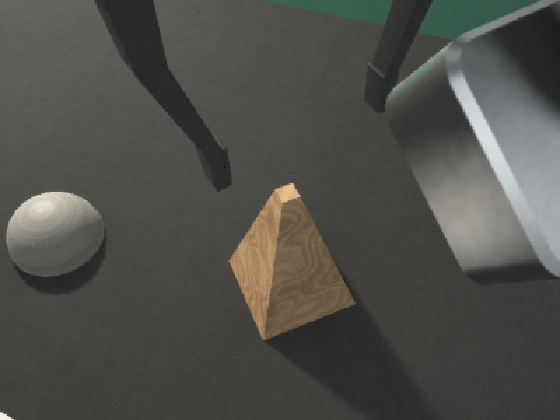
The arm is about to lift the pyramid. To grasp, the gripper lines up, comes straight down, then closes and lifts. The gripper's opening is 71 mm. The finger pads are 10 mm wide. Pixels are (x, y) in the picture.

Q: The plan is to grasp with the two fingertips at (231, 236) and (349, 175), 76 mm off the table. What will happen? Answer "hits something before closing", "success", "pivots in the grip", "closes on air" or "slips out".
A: success
